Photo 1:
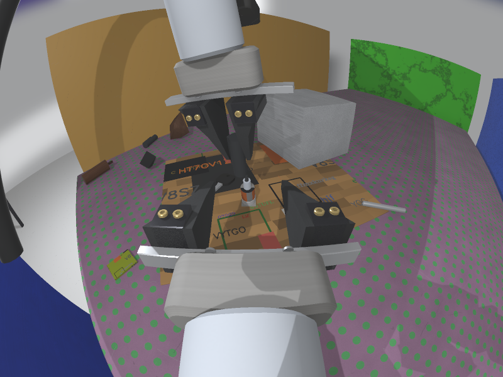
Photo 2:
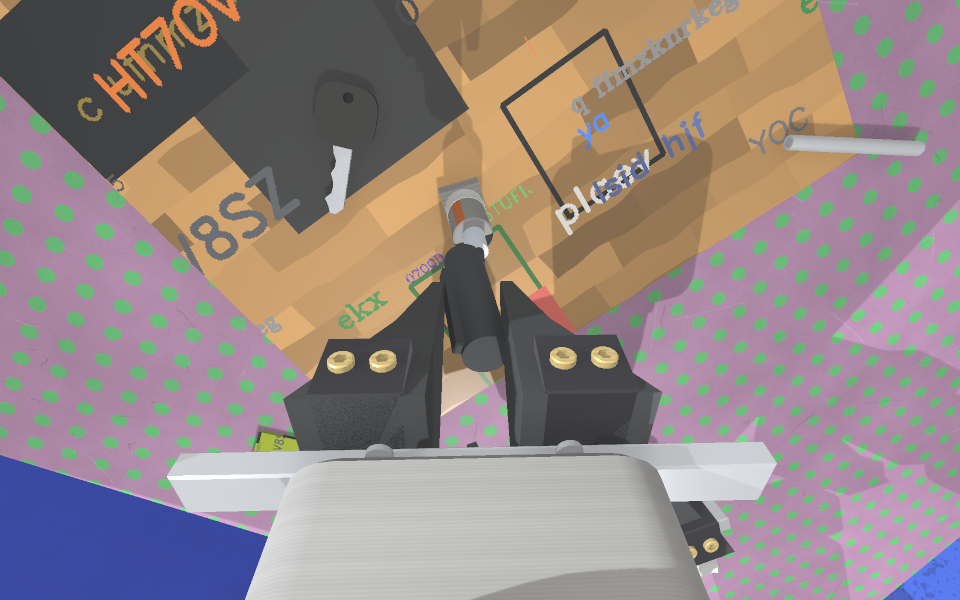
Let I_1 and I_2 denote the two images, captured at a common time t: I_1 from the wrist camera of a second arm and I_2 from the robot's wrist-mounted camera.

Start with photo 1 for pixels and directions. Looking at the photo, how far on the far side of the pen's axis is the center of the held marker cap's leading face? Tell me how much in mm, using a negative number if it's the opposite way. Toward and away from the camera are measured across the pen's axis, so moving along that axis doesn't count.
+4.5
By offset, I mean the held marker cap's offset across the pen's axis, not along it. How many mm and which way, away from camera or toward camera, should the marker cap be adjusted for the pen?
4.5 mm toward the camera.
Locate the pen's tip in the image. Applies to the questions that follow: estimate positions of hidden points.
(246, 175)
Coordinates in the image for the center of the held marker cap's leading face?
(240, 172)
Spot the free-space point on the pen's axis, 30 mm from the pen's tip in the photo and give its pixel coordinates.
(244, 154)
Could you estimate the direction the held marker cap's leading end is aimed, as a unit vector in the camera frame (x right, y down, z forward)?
[0.05, 0.61, 0.79]
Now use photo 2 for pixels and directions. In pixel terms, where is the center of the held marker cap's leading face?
(463, 260)
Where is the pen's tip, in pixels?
(481, 263)
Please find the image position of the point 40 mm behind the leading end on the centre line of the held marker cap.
(482, 336)
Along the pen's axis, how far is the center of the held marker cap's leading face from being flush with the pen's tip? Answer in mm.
0.2 mm
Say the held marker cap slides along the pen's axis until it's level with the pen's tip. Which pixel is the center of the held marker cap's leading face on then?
(462, 259)
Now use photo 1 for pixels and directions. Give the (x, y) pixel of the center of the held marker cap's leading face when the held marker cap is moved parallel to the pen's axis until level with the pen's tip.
(240, 172)
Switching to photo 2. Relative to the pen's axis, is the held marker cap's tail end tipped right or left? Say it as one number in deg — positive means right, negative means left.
0
